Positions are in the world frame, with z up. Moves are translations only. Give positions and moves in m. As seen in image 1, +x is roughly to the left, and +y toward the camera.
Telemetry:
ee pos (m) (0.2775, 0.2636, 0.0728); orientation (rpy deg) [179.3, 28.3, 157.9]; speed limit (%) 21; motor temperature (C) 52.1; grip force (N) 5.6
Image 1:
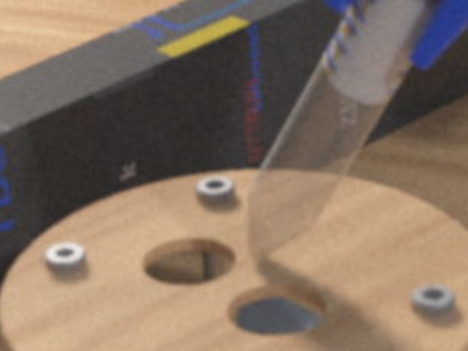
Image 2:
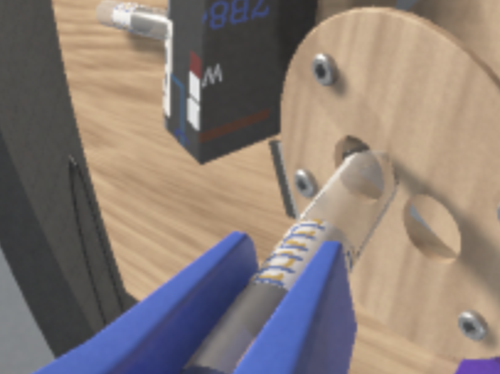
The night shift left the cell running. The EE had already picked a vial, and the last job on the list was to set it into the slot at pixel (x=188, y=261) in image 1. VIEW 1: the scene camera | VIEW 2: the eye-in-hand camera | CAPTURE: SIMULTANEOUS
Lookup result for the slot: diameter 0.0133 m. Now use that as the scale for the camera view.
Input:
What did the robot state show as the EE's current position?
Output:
(0.2775, 0.2636, 0.0728)
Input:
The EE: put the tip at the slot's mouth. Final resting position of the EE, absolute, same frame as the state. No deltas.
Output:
(0.2868, 0.2649, 0.0721)
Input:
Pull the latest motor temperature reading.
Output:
52.1 C
